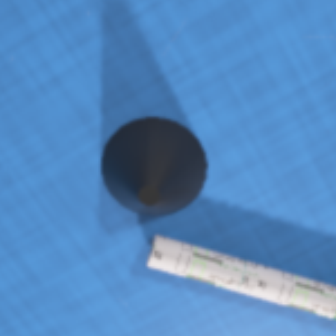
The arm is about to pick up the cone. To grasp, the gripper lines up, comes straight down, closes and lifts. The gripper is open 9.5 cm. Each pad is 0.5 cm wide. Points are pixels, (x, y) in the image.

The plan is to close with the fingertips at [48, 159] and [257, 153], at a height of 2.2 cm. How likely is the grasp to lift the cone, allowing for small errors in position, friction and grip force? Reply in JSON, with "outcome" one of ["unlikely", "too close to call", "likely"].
{"outcome": "unlikely"}
